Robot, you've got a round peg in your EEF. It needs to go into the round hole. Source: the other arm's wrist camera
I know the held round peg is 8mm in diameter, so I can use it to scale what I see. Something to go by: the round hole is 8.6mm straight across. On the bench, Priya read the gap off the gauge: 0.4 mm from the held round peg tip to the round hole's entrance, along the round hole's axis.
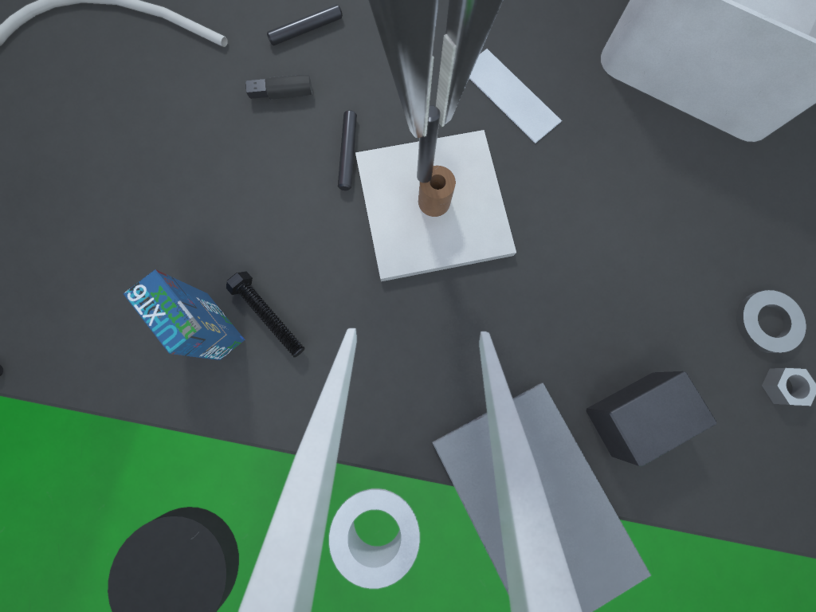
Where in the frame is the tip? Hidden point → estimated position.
(424,177)

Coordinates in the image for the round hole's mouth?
(437,181)

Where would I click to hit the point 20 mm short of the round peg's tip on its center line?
(426,154)

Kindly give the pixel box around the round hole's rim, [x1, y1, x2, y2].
[429, 174, 445, 189]

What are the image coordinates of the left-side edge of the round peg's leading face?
(418,176)

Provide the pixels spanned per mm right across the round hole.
1.9

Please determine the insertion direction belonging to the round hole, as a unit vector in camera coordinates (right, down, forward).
[-0.02, 0.19, 0.98]

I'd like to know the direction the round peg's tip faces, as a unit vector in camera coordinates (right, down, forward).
[-0.02, 0.26, 0.96]

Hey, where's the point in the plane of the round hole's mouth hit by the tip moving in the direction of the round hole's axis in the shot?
(424,177)

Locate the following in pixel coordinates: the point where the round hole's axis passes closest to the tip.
(437,181)

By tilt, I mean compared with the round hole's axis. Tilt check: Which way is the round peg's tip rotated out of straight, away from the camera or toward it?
The tip is rotated 4.1° toward the camera.

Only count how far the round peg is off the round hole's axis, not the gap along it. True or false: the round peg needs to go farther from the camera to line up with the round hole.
False

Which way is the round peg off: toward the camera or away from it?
Away from the camera, 1.4 mm.
